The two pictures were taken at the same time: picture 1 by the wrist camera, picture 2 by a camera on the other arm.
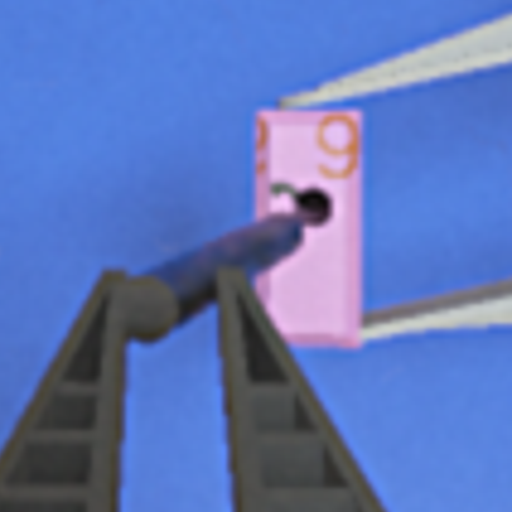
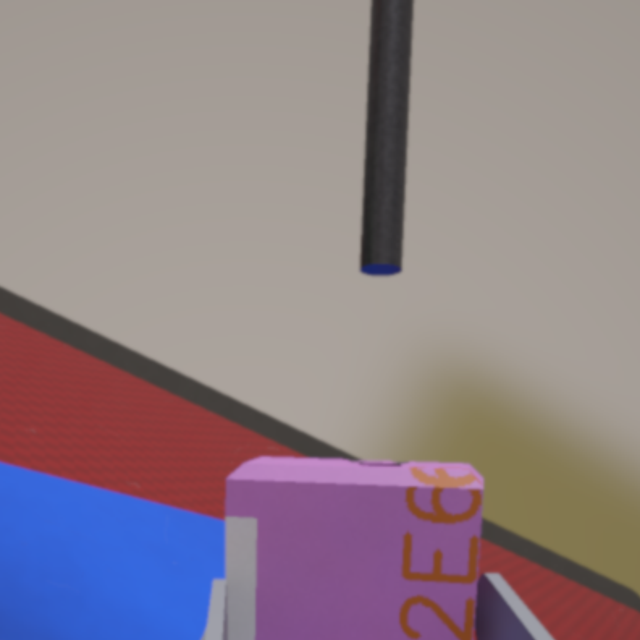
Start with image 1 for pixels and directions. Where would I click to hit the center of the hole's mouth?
(313, 207)
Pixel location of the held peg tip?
(282, 234)
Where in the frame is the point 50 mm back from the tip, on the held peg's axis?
(189, 284)
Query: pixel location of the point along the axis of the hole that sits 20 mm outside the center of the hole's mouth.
(312, 217)
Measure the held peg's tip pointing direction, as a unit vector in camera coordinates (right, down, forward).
[0.34, 0.05, 0.94]
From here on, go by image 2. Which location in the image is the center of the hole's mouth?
(380, 464)
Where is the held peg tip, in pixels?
(380, 270)
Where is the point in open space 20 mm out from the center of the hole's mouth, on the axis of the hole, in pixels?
(385, 334)
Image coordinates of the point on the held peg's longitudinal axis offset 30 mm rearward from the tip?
(389, 74)
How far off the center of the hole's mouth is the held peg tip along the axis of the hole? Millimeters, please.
29.9 mm
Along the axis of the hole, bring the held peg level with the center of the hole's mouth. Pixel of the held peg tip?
(372, 462)
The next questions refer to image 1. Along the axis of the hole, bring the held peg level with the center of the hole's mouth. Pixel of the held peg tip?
(287, 216)
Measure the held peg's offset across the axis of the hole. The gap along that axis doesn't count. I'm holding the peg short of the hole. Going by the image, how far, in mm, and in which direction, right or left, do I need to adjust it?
4.3 mm, right
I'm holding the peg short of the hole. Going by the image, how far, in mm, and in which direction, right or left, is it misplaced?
4.3 mm, left
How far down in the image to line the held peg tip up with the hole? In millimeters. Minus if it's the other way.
-1.6
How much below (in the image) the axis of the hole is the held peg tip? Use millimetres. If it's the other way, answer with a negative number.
1.6
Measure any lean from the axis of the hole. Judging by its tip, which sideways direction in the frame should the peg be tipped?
Left
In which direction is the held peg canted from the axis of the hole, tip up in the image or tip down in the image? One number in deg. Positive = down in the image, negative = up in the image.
-1
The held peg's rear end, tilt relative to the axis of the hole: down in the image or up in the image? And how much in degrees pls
Down, 1 degree
